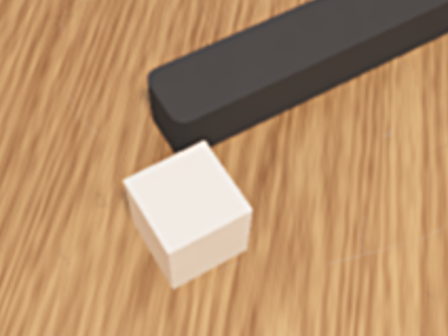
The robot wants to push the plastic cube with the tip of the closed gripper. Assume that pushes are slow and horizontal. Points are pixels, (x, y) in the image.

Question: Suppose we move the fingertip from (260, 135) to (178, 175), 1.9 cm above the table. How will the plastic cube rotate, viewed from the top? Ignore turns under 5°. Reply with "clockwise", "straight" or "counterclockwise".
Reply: counterclockwise
